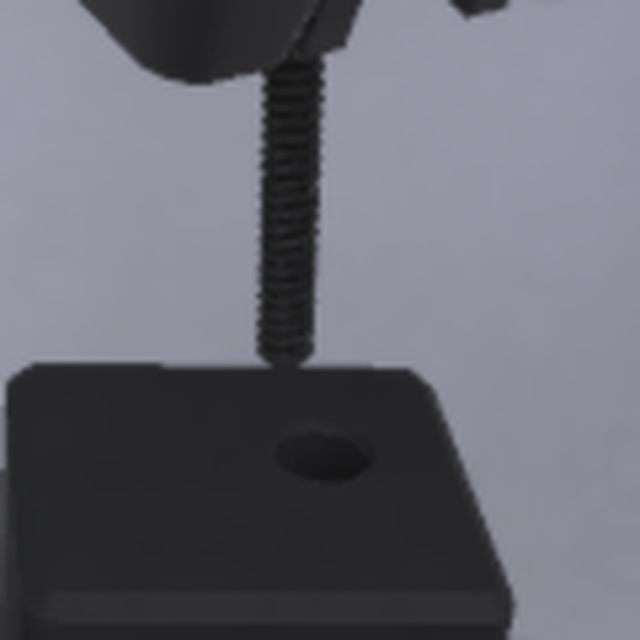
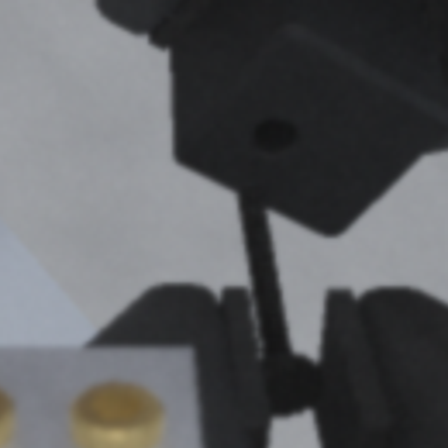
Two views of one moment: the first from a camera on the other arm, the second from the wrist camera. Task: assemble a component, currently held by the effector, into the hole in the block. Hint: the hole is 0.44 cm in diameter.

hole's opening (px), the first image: (322, 451)
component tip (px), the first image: (284, 353)
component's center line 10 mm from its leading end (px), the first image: (290, 170)
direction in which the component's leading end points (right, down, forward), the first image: [0.04, 0.82, 0.58]
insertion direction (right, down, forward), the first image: [-0.05, 0.80, 0.59]
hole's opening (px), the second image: (274, 138)
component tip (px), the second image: (250, 193)
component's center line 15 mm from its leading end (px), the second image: (269, 306)
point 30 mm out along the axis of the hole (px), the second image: (303, 366)
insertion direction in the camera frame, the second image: [-0.06, -0.68, 0.73]
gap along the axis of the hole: 1.9 mm
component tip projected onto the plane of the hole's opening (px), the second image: (248, 180)
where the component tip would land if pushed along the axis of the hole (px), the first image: (280, 385)

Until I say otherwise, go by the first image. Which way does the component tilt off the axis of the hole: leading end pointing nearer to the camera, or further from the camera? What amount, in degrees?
0 degrees

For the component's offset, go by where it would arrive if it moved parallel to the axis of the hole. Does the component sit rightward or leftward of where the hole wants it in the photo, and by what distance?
Leftward, 2.5 mm

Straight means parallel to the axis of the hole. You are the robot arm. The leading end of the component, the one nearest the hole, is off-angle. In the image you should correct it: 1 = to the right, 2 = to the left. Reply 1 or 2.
2

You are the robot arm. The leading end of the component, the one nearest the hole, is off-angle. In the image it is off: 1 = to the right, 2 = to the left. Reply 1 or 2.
1

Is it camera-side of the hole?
No.

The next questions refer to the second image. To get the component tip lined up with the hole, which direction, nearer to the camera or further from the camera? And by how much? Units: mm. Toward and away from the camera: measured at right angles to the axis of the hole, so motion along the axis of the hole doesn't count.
5.3 mm nearer

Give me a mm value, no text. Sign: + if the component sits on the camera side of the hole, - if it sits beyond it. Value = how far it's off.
-5.3
